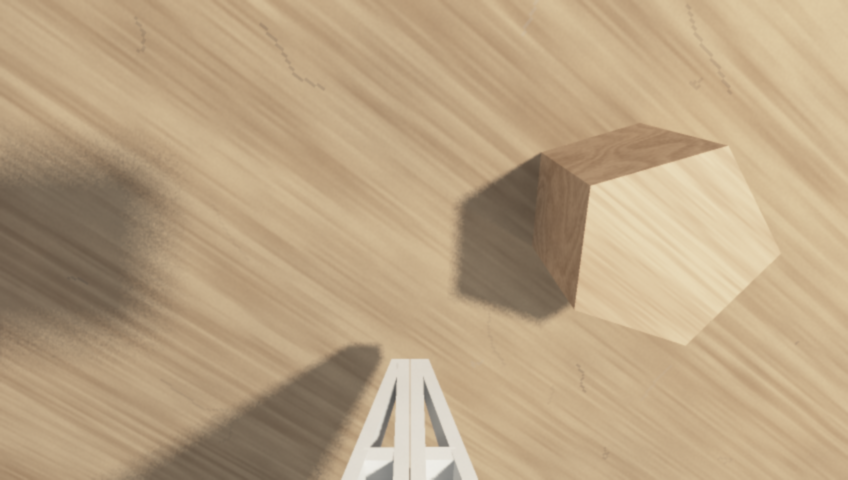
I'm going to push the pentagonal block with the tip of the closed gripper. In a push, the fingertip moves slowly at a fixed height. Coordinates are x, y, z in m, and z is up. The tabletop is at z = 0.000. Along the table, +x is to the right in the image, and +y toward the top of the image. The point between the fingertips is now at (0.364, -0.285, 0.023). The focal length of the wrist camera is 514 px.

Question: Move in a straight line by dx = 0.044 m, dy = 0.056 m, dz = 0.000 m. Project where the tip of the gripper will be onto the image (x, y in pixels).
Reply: (612, 140)

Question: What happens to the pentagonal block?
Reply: It slides, and turns clockwise by about 25° (seen from above).

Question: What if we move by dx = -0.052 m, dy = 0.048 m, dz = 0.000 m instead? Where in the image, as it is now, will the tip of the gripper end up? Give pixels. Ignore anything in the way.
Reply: (167, 179)

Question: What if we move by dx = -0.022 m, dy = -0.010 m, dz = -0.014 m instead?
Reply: (333, 369)
